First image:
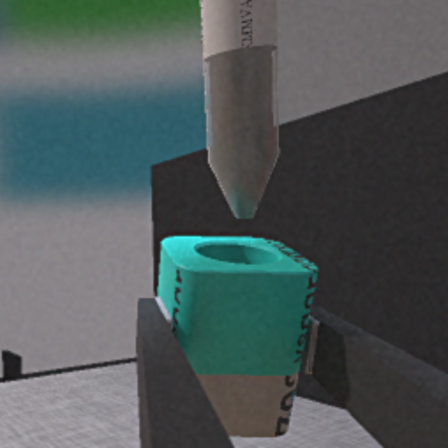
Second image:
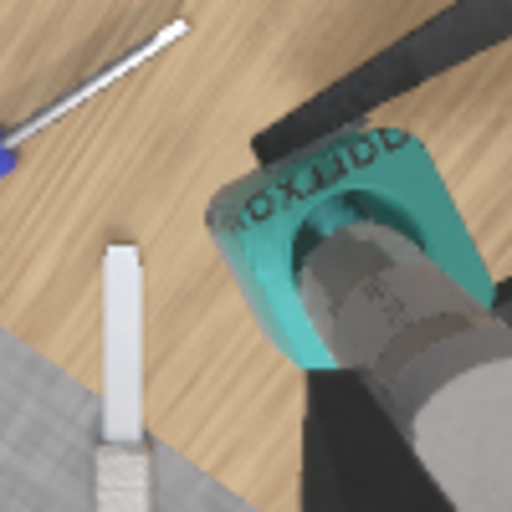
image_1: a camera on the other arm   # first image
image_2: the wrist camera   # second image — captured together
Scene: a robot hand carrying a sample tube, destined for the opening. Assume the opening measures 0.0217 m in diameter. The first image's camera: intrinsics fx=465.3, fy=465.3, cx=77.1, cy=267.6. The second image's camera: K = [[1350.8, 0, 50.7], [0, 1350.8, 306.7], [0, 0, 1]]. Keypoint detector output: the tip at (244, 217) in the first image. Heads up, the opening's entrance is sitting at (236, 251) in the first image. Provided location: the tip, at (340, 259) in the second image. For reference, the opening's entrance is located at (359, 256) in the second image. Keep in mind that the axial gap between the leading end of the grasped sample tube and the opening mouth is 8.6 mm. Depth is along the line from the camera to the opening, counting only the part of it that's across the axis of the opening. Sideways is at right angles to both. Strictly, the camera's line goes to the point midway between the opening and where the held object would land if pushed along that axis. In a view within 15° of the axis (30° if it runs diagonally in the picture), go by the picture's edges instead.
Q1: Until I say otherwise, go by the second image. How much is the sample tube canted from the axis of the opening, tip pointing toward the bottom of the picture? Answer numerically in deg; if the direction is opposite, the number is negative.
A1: -8.8
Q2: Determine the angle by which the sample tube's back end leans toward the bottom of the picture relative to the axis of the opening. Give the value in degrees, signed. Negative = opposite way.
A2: 8.8
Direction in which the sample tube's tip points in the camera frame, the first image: [0.11, 0.97, 0.23]
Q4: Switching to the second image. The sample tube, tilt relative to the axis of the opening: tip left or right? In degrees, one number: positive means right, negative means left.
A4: 0.7
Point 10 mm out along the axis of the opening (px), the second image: (373, 261)
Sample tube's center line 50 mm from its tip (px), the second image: (420, 355)
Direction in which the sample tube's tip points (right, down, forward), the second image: [0.02, -0.26, 0.97]
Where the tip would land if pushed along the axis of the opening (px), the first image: (240, 247)
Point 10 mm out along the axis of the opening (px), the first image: (241, 215)
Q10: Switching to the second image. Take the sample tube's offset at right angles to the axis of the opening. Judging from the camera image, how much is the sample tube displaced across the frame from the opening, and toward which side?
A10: 4.8 mm toward the left
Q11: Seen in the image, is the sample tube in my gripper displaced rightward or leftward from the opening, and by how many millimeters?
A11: Leftward, 4.8 mm
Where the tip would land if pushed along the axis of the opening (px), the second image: (329, 255)
